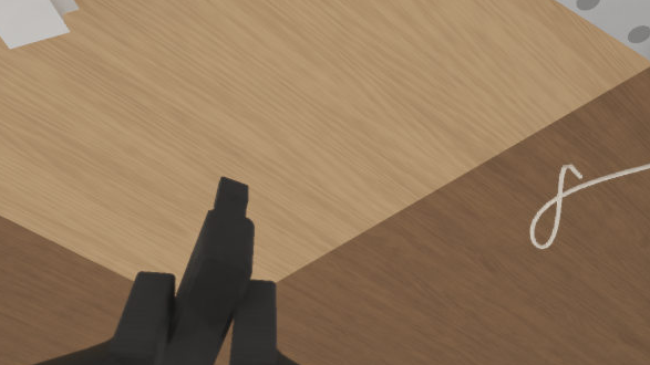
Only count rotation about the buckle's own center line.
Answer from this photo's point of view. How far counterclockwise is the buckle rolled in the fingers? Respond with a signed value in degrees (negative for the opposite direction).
-17
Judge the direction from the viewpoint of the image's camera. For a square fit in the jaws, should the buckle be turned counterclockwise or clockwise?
counterclockwise
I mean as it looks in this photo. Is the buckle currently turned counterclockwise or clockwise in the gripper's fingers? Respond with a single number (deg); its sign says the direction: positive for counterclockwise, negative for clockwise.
-17
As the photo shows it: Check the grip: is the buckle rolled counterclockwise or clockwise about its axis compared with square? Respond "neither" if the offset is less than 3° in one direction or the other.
clockwise
